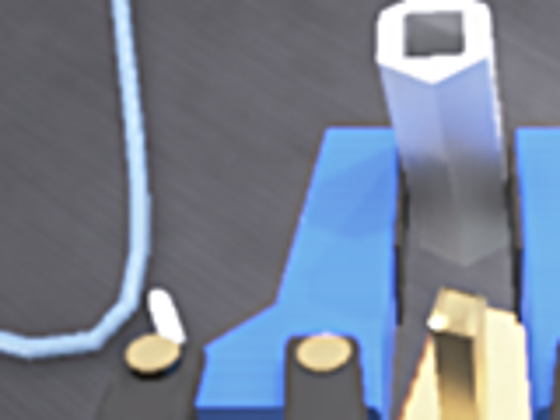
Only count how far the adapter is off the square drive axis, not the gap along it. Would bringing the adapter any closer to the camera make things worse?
No
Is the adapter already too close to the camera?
No
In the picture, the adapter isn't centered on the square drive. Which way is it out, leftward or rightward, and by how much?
Rightward, 1.7 mm
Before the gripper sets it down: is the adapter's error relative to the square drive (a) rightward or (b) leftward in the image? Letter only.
a
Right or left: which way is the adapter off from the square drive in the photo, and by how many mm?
Right, 1.7 mm
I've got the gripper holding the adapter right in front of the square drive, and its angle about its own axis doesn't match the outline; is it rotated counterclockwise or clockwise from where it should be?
It's rotated 18° counterclockwise from where it should be.
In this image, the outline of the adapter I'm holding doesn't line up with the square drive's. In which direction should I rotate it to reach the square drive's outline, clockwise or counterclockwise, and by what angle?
Clockwise, 18°.
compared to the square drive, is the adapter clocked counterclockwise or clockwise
counterclockwise
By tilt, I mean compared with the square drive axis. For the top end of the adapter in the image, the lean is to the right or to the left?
left
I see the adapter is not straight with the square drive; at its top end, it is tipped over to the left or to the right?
It is tipped to the left.
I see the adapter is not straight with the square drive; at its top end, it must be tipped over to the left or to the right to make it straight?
It must be tipped to the right.
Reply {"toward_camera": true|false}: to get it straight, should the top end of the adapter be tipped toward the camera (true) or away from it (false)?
{"toward_camera": true}
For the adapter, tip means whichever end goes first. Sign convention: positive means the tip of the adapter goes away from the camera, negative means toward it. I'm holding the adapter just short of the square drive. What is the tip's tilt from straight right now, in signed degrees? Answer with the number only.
-2
